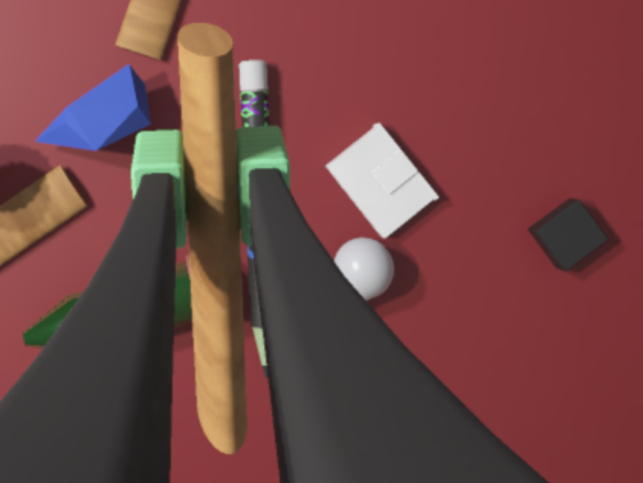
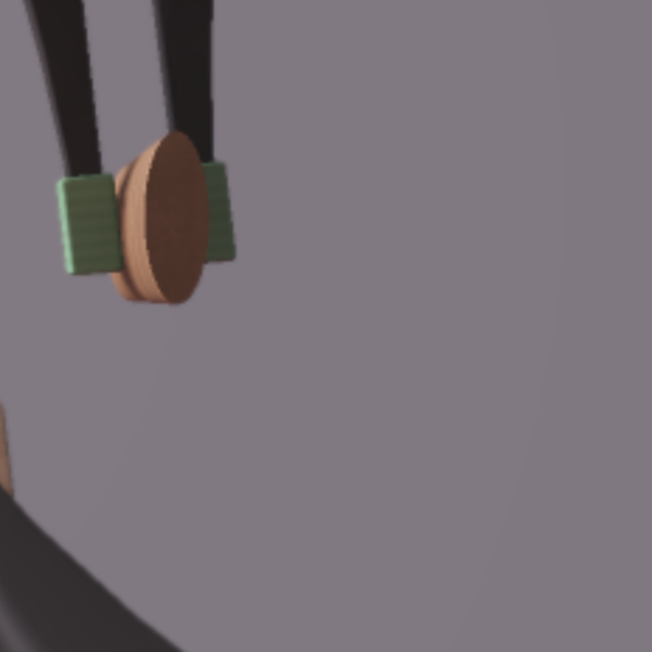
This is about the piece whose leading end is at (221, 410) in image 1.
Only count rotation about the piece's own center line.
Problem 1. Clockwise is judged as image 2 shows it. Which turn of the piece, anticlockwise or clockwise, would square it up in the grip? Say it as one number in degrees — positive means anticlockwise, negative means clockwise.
6

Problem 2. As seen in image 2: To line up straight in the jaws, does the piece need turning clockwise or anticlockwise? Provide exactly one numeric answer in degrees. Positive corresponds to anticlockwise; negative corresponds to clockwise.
6
